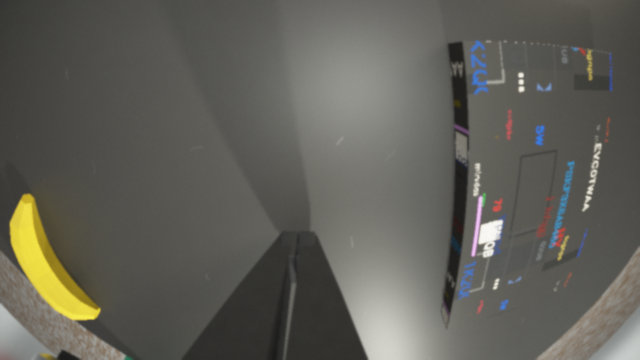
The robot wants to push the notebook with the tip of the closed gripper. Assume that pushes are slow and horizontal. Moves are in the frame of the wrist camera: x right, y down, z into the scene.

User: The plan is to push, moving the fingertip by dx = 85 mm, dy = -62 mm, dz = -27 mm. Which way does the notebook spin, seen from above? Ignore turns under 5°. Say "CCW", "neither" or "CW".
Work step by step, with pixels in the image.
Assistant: The push goes from [299, 244] to [510, 94].
In the image, it goes mostly right.
The center of mass is at [537, 200].
The push's line passes above the center of mass.
Pushing right, above the center of mass, turns it clockwise.
Answer: CW

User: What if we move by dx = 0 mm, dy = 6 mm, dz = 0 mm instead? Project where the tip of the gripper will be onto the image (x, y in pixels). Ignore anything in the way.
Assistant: [299, 258]
